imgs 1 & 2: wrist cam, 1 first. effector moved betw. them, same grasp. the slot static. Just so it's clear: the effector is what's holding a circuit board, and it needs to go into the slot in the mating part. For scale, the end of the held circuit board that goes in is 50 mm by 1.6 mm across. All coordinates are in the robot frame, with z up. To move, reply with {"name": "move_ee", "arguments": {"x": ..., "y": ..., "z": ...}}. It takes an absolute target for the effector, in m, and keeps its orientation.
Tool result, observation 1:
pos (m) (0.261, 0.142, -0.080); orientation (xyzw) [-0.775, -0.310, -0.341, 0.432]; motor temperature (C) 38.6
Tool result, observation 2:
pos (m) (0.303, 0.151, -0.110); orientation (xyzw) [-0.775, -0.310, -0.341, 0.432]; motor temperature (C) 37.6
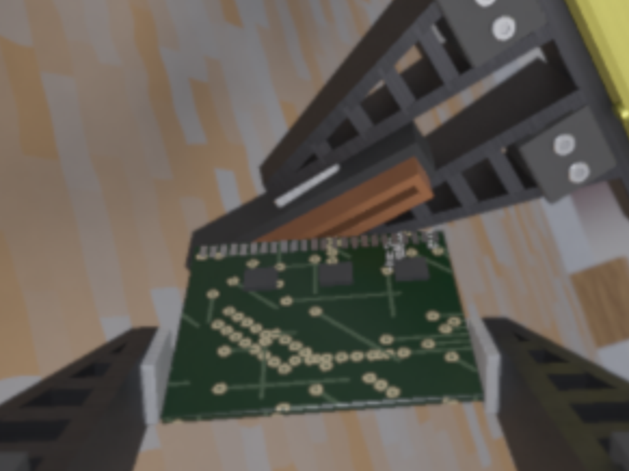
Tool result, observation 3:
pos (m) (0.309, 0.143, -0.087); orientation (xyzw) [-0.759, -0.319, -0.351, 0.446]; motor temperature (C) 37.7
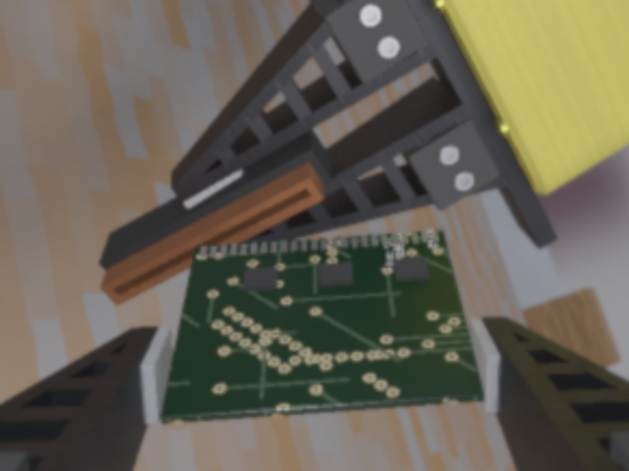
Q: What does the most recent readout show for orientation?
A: [-0.759, -0.319, -0.351, 0.446]
